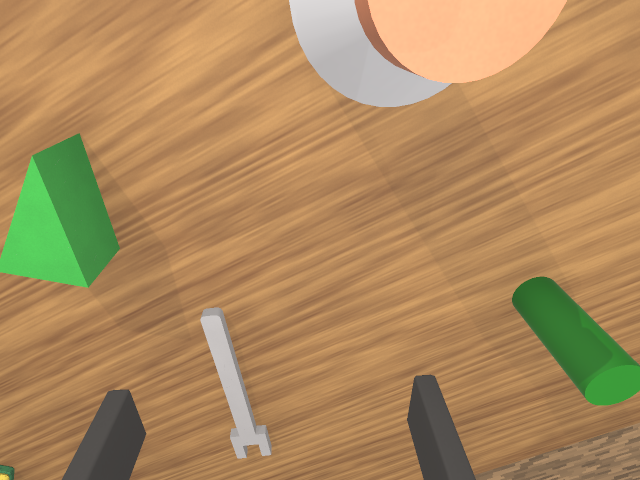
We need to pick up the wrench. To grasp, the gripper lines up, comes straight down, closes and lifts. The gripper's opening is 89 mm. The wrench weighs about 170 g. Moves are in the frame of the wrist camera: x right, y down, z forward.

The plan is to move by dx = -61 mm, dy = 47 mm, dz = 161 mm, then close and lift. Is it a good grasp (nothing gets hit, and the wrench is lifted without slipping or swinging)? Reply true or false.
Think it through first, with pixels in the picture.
Open fingertips: [162, 374] and [280, 369]
Their height above the table: 4 mm
Way in: clear.
The fingers overlap it by 4 mm from their tips.
Width at the pads: 16 mm
Once gripped, the pads press on it head-on.
Weight: about 170 g
Center of mass: [237, 398], 31 mm horizontally from the middle of where it's gripped
The pads can hold that.
Answer: true

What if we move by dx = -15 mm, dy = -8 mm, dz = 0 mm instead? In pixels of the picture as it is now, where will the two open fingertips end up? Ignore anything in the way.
[94, 384] and [364, 372]

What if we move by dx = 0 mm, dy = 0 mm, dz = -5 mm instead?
[133, 415] and [412, 401]

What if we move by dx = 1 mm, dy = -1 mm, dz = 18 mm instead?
[165, 385] and [400, 374]

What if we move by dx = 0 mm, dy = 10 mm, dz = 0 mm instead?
[140, 439] and [409, 425]

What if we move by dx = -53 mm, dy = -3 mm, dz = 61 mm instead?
[91, 346] and [273, 338]

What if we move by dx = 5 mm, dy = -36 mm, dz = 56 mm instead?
[207, 280] and [391, 273]

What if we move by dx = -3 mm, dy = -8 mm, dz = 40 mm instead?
[176, 350] and [380, 341]

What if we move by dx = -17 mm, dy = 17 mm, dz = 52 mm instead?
[157, 396] and [347, 386]
